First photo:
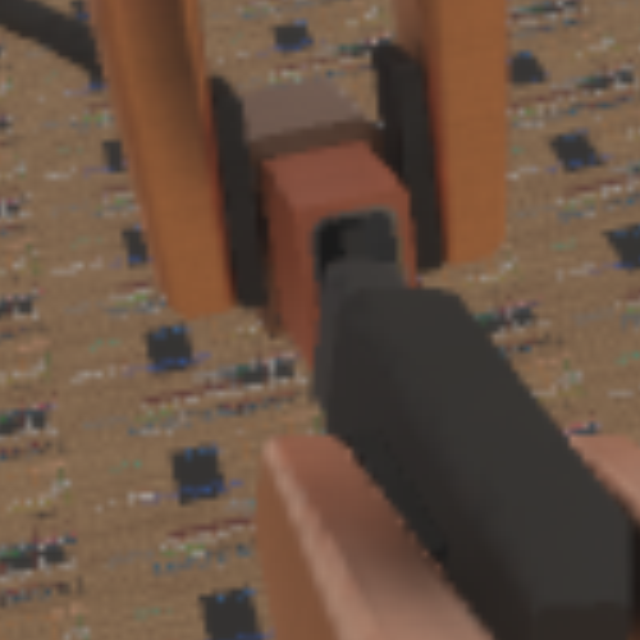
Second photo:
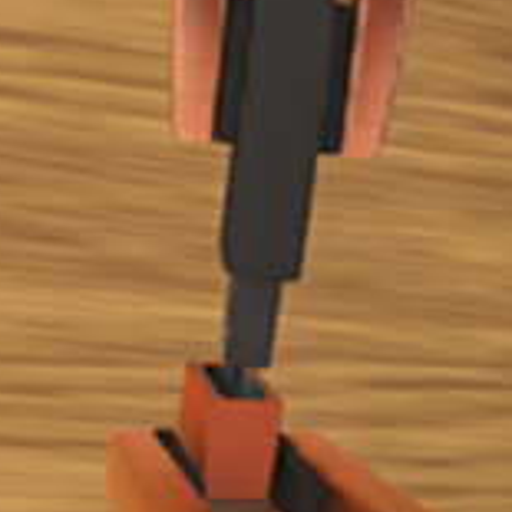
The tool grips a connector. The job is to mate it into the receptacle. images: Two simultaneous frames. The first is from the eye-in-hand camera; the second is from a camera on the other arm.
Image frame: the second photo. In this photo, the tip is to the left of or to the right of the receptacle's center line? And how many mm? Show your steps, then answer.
Tip at [244, 353], receptacle at [233, 382]
Gap along the axis ≈ 2.9 mm
Pushed straight in, it lands at [241, 376]
Its miss has a component of 6.7 px to the right
Scale that way ≈ 8.41 px/mm
Offset = 6.7 / 8.41 = 0.8 mm
Final answer: 0.8 mm right
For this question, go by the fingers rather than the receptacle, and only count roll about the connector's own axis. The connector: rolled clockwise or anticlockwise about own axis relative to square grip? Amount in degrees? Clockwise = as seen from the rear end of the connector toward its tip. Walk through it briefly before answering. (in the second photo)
Across its tip, its midline runs from [221, 351] to [267, 355]
Square in the fingers, that would run from [221, 351] to [267, 355]
So it's rolled about 0°
Final answer: 0°
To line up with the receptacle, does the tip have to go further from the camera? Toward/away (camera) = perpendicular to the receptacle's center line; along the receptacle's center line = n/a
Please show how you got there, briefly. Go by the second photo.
The second photo: tip at [244, 353], receptacle at [233, 382]
The first photo: tip at [353, 329], receptacle at [361, 286]
Let g be the gap along the axis, d the offset away from the second photo's camera, and s the offset to the right in the second photo
s ≈ 0.8 mm
In the second photo it looks 3.5 mm out along the axis: 0.94 g + 0.34 d = 3.5
In the first photo it looks -2.3 mm across the axis (right is positive): -0.71 d - 0.7 s = -2.3
Solving: g = 2.8 mm, d = 2.5 mm
Final answer: No
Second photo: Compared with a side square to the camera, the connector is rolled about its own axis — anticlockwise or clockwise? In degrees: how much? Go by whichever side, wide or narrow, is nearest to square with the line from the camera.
6° anticlockwise
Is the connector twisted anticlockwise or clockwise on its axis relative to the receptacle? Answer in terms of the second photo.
Clockwise
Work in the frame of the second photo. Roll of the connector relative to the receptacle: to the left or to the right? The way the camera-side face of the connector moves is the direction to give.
Left
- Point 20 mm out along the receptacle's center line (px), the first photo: [433, 388]
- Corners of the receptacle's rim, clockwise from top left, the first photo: [314, 223], [391, 208], [407, 347], [331, 363]
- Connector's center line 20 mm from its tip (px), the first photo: [422, 440]
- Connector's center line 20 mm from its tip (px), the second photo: [268, 189]
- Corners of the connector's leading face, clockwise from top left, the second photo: [219, 337], [263, 341], [271, 370], [223, 366]
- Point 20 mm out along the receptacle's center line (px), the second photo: [256, 217]
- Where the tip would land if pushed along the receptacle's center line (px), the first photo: [344, 315]
